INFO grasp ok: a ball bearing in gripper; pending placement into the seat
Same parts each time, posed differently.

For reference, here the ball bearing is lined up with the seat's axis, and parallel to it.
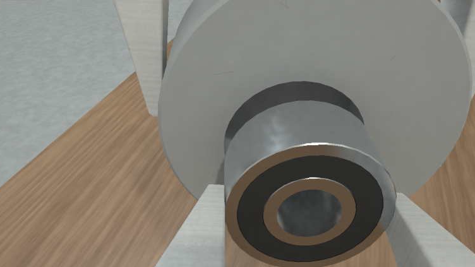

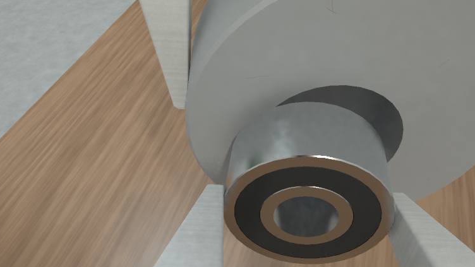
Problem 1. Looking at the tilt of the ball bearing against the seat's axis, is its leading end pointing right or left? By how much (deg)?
Right, 6 degrees

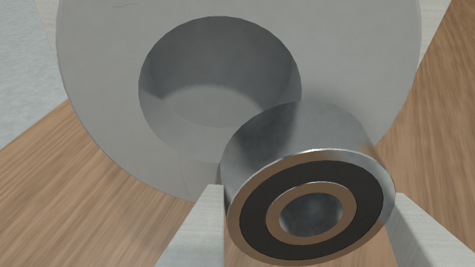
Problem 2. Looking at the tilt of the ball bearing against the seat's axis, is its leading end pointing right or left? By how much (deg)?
Left, 5 degrees
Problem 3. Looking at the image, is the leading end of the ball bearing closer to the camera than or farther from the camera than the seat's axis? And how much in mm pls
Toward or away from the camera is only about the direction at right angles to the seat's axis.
Farther, 24.1 mm

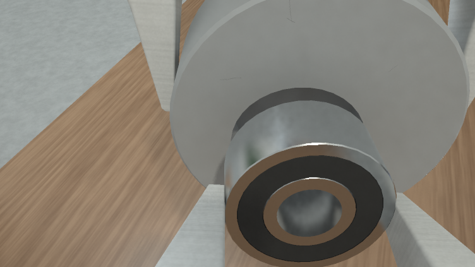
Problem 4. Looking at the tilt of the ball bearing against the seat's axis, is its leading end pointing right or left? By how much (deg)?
Left, 4 degrees
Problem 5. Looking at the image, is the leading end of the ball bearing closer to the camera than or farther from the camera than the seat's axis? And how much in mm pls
Closer, 7.0 mm

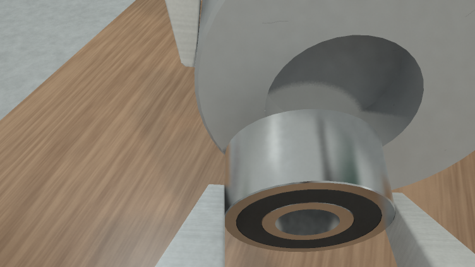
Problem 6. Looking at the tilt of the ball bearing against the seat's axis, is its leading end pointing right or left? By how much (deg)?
Right, 5 degrees
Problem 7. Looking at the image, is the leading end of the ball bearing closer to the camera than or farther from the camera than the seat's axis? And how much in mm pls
Farther, 6.4 mm

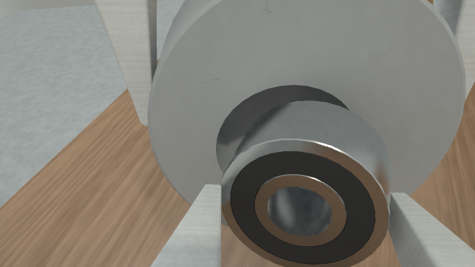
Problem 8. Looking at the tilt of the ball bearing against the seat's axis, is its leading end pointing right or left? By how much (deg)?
Right, 17 degrees
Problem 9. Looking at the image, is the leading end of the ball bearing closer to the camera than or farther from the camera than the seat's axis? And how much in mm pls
Farther, 1.8 mm

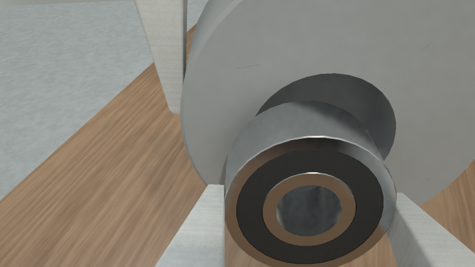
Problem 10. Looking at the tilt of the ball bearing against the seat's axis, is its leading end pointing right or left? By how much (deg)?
Right, 1 degree
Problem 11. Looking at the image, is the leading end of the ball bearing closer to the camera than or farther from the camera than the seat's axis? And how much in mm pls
Farther, 2.6 mm
